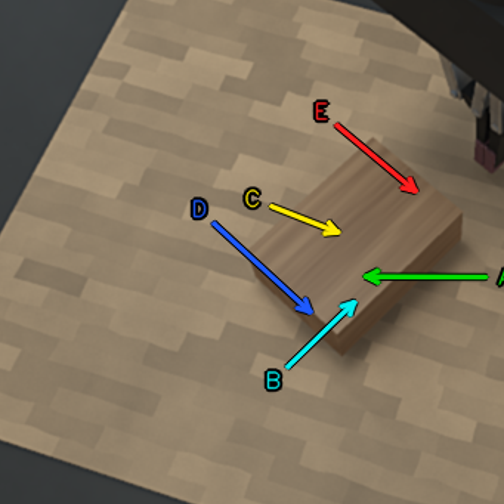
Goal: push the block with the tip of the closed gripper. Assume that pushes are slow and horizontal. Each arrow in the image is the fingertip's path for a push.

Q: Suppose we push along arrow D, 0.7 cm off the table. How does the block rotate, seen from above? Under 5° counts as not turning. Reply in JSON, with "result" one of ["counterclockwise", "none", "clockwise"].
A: {"result": "counterclockwise"}
